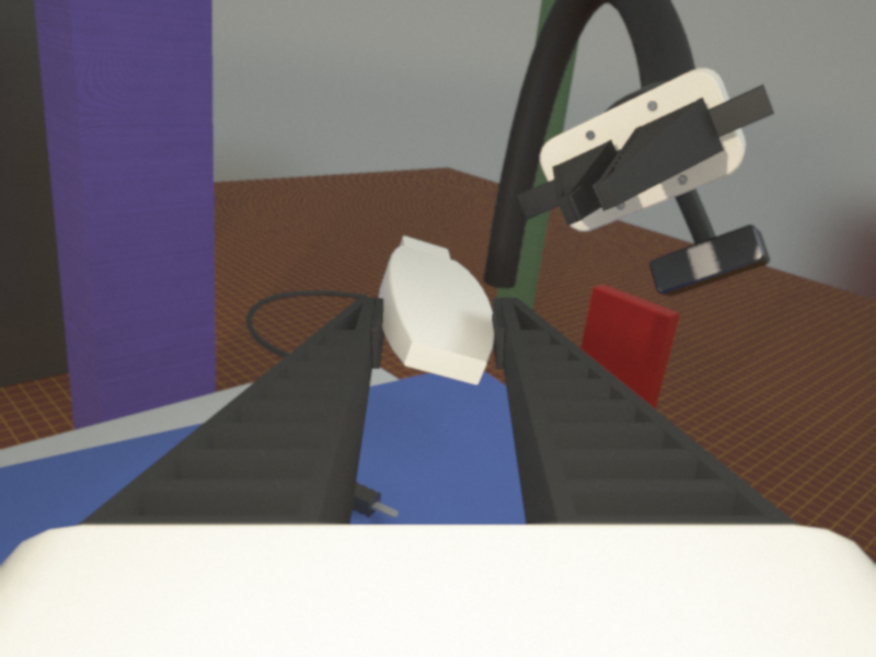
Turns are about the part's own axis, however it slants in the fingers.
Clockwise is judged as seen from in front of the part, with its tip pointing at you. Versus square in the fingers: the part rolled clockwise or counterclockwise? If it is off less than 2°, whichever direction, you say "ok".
counterclockwise
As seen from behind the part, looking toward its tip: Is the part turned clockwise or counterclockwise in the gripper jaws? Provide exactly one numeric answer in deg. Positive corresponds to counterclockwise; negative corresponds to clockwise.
-19
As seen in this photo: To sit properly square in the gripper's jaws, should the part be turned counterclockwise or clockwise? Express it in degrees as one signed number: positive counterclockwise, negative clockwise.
19
